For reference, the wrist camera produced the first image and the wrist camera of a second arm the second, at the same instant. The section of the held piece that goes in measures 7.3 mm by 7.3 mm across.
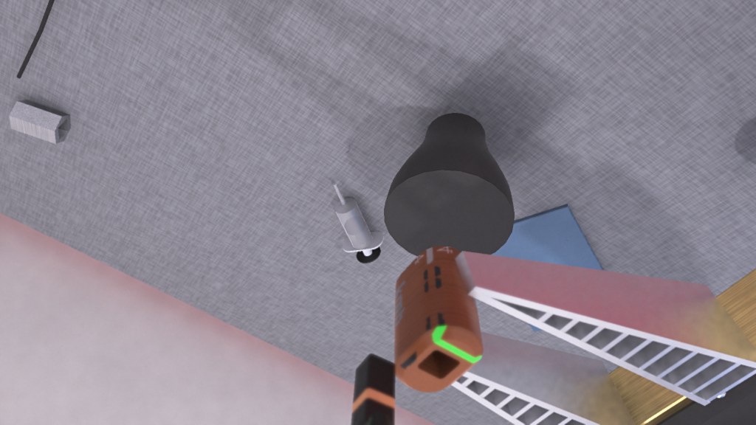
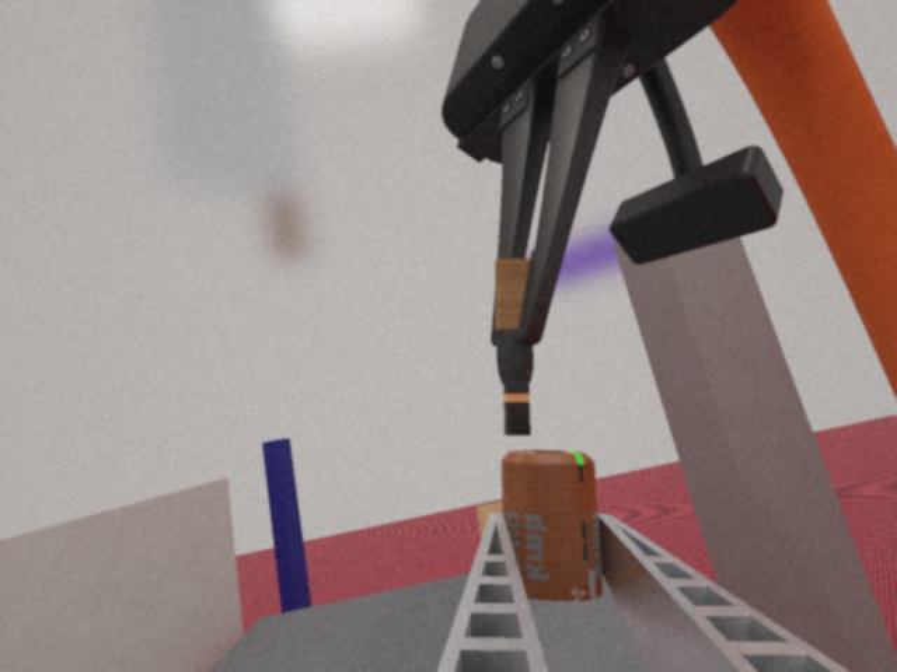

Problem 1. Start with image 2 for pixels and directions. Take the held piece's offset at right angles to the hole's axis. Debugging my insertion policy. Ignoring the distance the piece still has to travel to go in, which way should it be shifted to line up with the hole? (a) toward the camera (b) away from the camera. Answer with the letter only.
a
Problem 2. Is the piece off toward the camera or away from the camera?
away from the camera
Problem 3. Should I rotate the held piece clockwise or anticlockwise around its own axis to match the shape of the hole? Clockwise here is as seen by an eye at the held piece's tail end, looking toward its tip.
clockwise
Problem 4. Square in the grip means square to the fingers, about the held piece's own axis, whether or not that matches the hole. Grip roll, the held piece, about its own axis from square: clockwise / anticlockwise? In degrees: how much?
31° clockwise
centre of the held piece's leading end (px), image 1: (375, 366)
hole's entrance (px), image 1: (438, 364)
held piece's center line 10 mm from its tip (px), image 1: (373, 401)
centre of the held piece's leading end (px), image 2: (517, 435)
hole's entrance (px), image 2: (548, 451)
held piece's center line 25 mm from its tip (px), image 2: (515, 355)
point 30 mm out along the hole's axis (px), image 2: (543, 343)
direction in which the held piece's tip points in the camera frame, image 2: [0.00, 0.98, -0.19]
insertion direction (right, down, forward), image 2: [0.00, 0.98, -0.19]
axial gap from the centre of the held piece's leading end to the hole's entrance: 3.5 mm
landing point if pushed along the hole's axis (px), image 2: (517, 447)
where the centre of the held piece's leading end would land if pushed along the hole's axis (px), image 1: (376, 355)
